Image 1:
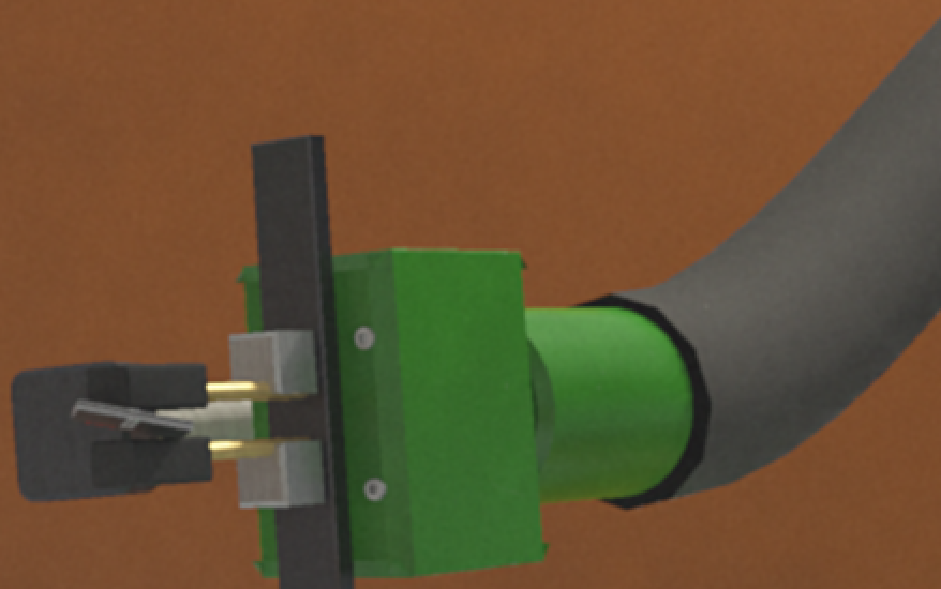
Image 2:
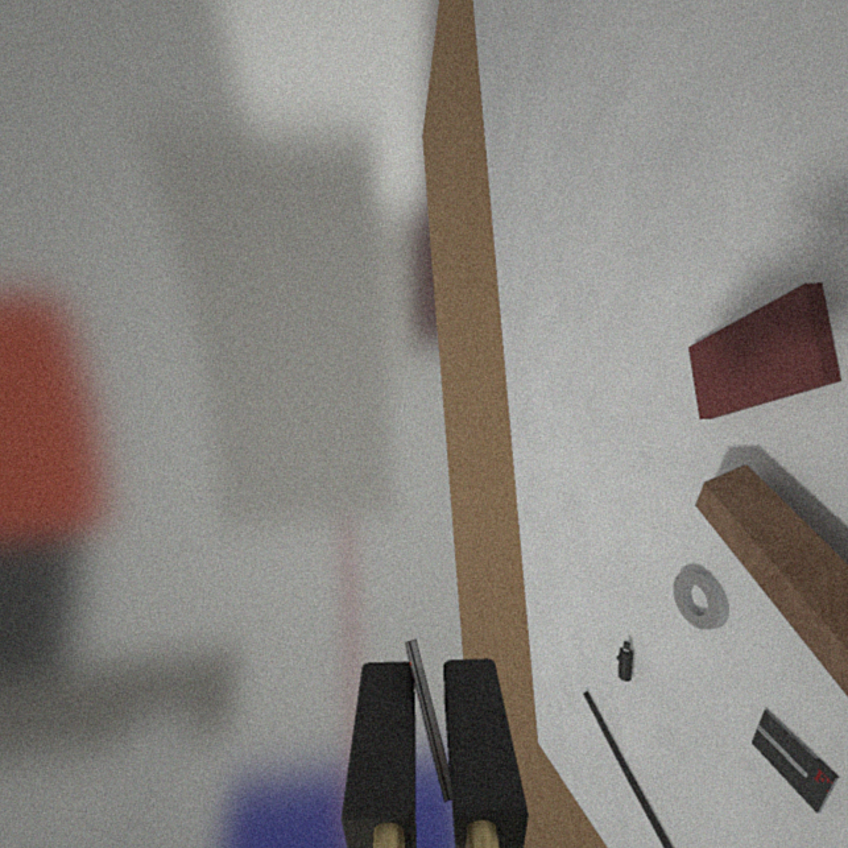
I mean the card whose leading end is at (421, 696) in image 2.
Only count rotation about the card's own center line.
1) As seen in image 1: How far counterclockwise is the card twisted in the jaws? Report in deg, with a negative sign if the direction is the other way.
-14
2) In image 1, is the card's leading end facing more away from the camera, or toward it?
Toward
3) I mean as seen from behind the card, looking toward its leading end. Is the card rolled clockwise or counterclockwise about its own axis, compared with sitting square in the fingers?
Counterclockwise
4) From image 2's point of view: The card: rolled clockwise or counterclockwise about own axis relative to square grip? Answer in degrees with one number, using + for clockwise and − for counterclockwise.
-14
